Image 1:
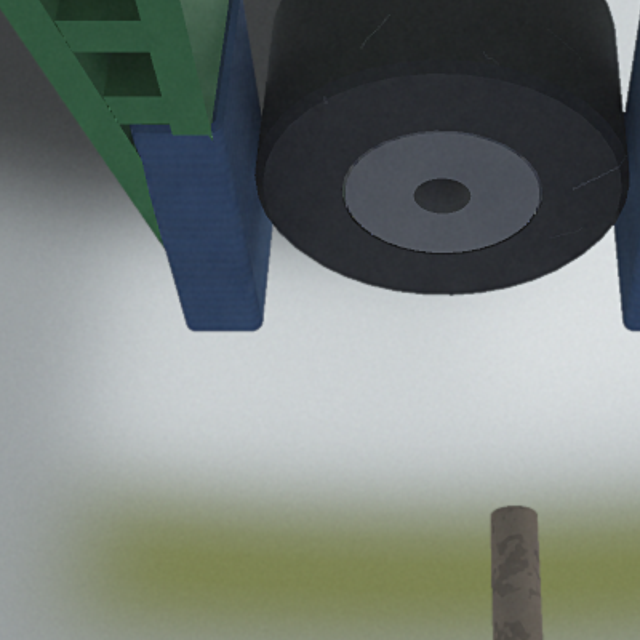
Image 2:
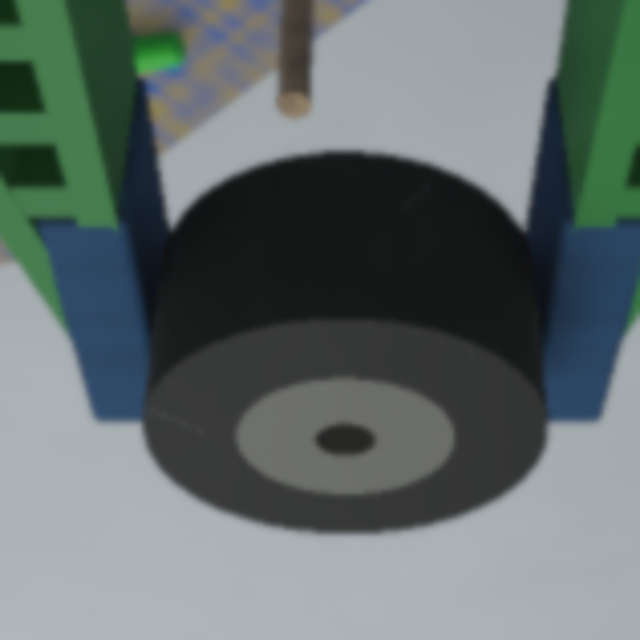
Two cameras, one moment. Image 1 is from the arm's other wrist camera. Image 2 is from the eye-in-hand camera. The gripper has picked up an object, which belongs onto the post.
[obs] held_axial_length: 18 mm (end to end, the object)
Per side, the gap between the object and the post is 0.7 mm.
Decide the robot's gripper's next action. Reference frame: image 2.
Move the object 6 mm to the left and 7 mm further from the camera. Then guide it straight on.
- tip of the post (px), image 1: [513, 515]
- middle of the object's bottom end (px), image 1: [442, 196]
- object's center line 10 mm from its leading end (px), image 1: [443, 114]
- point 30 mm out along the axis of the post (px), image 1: [504, 223]
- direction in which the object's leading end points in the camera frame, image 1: [-0.01, 0.79, -0.61]
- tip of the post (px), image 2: [293, 106]
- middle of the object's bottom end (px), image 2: [347, 272]
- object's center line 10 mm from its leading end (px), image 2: [346, 361]
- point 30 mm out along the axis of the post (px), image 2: [285, 327]
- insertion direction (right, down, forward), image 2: [0.00, -0.79, 0.61]
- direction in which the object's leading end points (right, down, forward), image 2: [0.01, -0.79, 0.61]
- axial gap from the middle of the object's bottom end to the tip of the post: 28 mm
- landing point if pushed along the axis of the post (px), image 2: [348, 62]
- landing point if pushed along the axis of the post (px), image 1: [441, 481]
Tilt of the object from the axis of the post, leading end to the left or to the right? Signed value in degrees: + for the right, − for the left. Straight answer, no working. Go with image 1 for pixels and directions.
0
